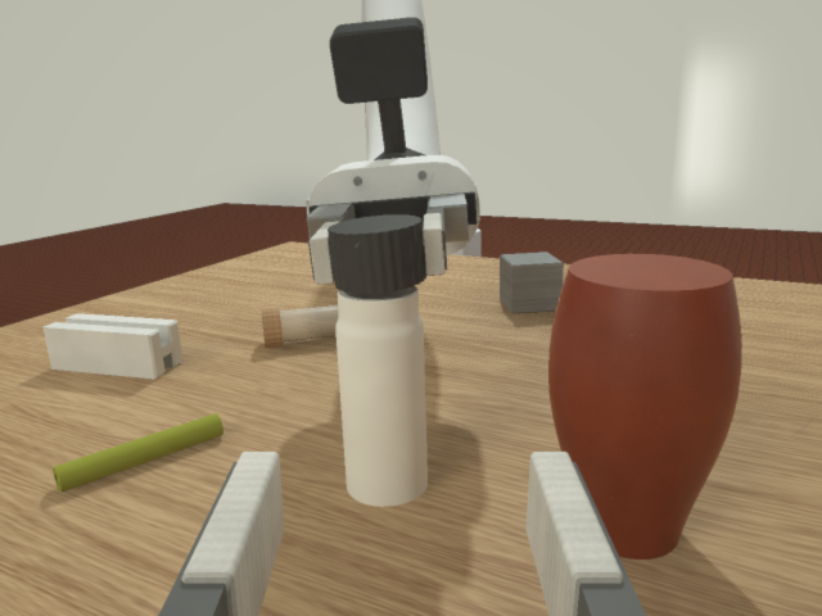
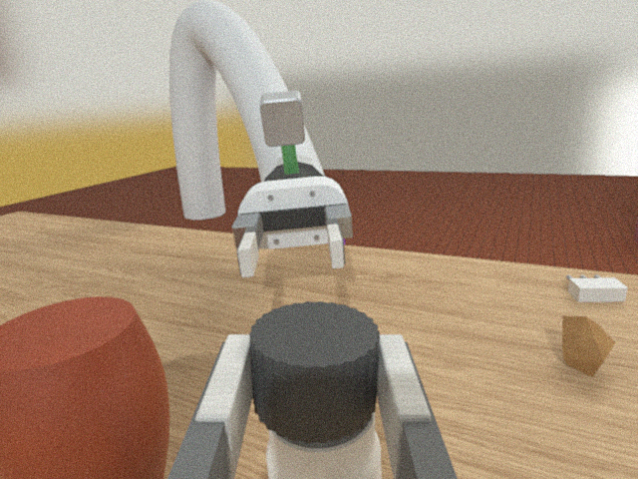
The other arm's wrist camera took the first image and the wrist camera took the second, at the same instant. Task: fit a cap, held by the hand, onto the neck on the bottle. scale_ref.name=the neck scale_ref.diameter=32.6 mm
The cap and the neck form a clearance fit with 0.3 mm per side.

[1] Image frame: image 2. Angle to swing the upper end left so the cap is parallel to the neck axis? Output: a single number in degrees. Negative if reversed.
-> +3.4
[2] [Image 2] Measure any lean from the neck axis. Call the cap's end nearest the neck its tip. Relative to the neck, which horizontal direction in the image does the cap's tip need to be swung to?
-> Right
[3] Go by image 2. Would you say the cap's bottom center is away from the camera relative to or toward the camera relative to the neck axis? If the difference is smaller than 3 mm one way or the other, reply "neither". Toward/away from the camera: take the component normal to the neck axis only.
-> neither
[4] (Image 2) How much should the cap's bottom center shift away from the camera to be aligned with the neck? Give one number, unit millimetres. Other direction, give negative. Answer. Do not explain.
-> -0.2
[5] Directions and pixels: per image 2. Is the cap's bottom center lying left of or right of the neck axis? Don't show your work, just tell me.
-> Left
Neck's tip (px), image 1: (377, 289)
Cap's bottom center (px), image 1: (380, 280)
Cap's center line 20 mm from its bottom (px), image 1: (375, 231)
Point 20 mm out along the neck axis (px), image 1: (375, 241)
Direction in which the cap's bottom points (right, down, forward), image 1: [0.09, 0.95, 0.31]
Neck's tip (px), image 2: (320, 408)
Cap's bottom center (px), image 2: (314, 397)
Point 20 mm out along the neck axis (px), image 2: (316, 351)
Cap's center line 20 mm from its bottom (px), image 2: (314, 338)
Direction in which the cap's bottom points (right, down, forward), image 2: [0.00, 0.95, 0.30]
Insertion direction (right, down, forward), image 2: [0.06, 0.95, 0.32]
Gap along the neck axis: 3.9 mm
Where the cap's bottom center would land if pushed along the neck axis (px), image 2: (315, 408)
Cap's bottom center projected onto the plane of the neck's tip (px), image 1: (381, 289)
